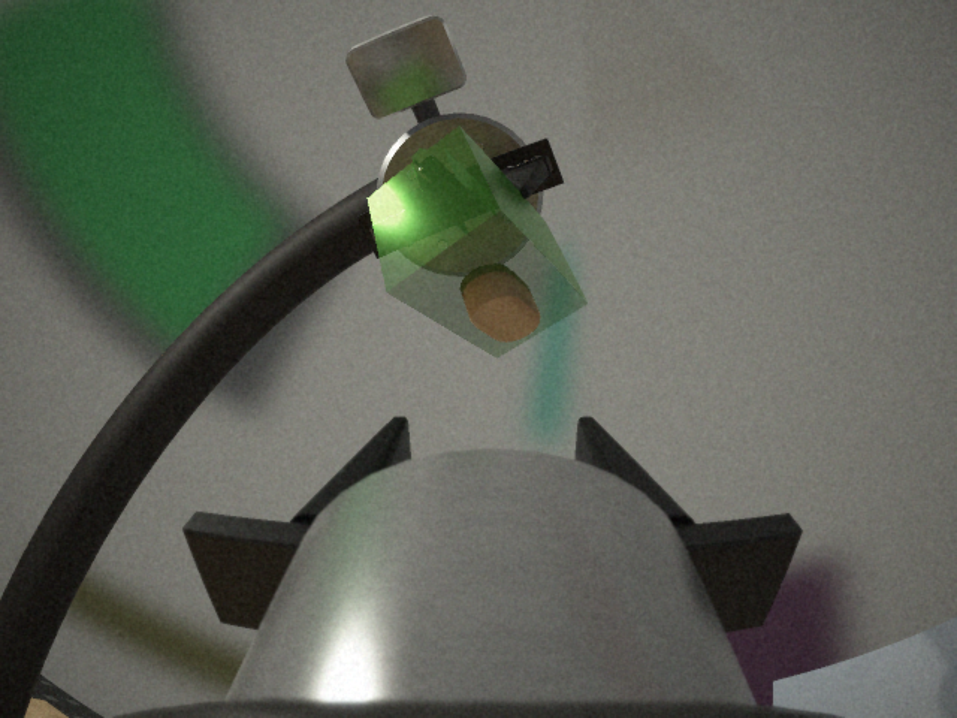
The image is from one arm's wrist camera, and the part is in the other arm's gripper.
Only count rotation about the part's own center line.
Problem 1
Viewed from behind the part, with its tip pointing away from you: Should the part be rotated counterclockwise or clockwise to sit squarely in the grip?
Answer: counterclockwise
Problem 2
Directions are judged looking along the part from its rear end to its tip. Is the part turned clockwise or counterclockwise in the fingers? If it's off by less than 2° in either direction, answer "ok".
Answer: clockwise
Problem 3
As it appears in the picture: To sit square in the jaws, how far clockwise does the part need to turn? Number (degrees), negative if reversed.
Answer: +18.3
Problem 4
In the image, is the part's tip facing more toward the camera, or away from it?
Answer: toward
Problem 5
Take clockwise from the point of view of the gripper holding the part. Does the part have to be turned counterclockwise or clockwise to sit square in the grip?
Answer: counterclockwise
